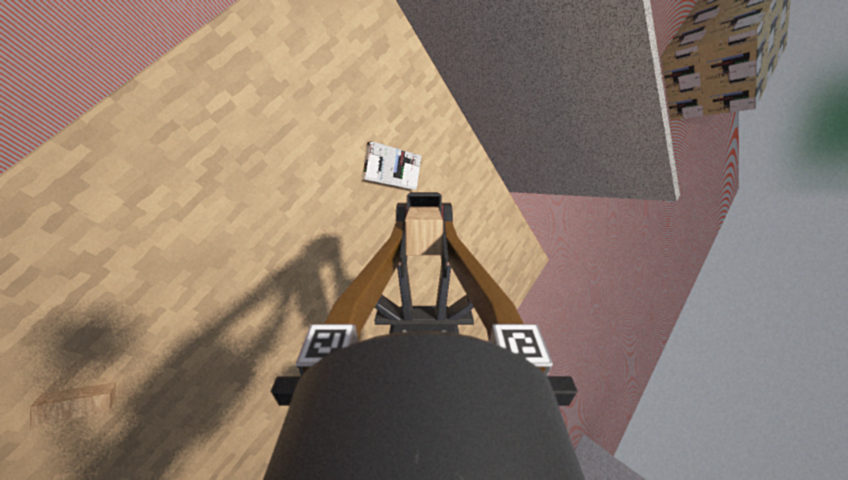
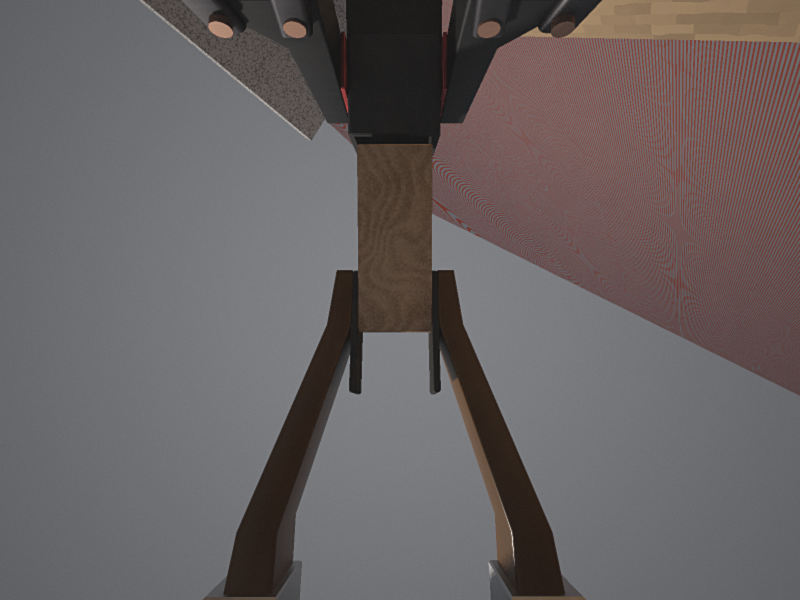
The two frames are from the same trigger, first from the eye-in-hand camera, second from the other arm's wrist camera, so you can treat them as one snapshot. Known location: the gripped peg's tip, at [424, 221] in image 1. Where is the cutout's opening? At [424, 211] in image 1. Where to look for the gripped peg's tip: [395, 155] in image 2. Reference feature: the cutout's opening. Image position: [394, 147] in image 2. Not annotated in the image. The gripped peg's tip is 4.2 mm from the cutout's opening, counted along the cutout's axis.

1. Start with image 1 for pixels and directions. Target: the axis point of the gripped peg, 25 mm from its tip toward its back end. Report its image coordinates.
[424, 228]
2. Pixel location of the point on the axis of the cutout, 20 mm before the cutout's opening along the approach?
[424, 214]
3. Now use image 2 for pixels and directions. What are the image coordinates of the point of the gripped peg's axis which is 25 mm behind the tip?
[395, 237]
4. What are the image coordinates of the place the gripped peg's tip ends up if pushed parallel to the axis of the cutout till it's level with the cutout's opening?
[395, 141]
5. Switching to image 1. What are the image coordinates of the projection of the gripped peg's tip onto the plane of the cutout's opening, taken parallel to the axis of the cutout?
[423, 220]
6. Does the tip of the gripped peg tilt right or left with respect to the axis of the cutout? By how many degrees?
0 degrees
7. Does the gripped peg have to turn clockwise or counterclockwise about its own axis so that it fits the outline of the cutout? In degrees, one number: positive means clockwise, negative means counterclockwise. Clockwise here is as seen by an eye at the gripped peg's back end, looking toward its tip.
0
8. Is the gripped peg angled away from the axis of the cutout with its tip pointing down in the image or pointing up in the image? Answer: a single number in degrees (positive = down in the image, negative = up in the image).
-3
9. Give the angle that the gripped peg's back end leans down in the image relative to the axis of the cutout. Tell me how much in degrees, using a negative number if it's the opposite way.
3
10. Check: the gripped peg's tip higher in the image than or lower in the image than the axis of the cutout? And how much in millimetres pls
7.1 mm lower
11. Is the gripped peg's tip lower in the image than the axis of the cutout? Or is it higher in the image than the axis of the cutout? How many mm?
7.1 mm lower
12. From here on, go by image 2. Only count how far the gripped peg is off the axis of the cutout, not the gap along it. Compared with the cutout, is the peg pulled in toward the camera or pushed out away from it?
Pulled in
